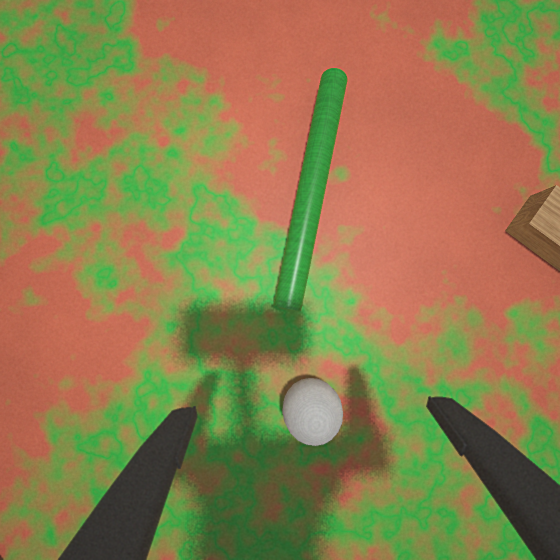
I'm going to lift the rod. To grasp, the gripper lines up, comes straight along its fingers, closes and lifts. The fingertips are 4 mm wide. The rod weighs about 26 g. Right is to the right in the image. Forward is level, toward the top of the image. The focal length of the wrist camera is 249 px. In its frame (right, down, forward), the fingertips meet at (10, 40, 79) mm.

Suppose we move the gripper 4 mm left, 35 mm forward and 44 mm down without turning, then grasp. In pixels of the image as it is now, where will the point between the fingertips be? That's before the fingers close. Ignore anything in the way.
(291, 295)

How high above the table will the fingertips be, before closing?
25 mm

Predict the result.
The fingers miss it, and close on air.
